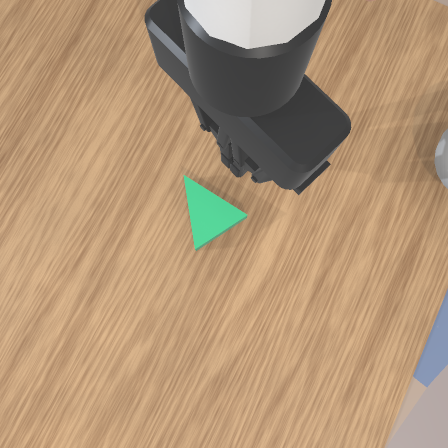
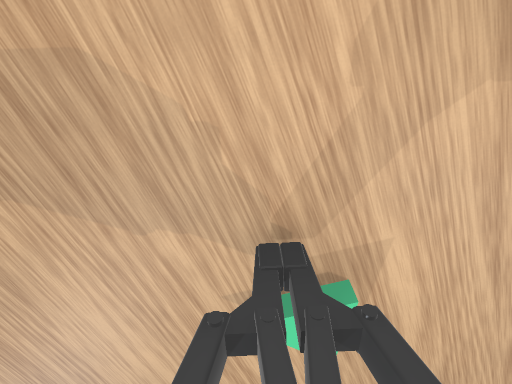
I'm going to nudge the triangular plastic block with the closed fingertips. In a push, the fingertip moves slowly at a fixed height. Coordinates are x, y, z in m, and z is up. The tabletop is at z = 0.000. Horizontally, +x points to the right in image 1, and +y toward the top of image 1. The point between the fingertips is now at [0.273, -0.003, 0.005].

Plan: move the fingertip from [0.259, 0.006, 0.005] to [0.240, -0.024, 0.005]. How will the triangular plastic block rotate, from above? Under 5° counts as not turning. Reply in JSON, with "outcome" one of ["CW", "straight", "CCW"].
{"outcome": "CCW"}
